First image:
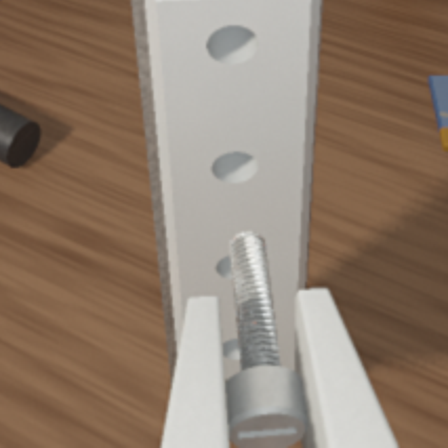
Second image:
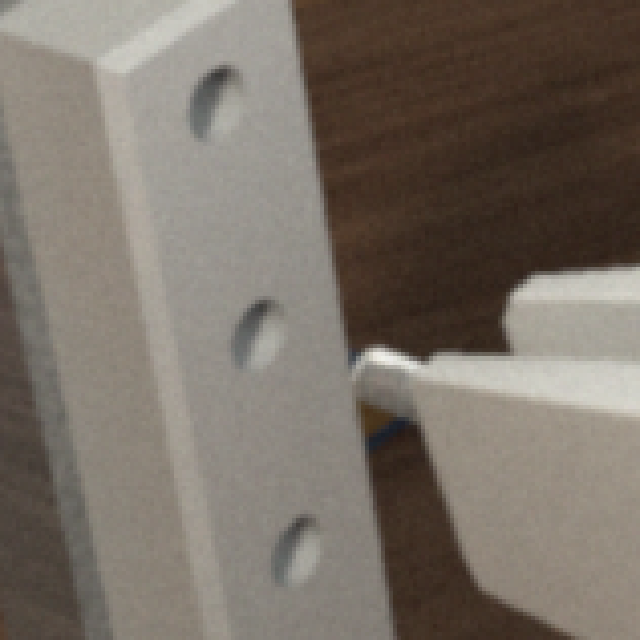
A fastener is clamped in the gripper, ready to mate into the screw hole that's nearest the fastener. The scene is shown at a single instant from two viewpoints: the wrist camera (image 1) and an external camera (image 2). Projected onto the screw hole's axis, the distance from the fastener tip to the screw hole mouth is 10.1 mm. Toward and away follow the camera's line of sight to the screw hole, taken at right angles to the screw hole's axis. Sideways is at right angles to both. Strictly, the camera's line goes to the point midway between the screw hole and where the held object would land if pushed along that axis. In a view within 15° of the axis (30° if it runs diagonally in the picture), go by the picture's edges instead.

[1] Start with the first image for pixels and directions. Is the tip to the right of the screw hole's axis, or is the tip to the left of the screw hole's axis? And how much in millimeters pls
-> Right, 0.6 mm
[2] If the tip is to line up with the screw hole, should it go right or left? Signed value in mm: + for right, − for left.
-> -0.6
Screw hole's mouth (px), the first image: (234, 167)
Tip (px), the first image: (247, 242)
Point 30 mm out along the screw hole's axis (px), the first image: (259, 439)
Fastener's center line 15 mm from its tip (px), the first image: (262, 382)
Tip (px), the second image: (369, 373)
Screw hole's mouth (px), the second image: (258, 336)
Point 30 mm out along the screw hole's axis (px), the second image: (585, 463)
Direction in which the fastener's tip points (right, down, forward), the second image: [-0.82, -0.18, 0.54]
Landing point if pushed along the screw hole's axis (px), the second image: (264, 332)
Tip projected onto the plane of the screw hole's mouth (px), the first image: (239, 167)
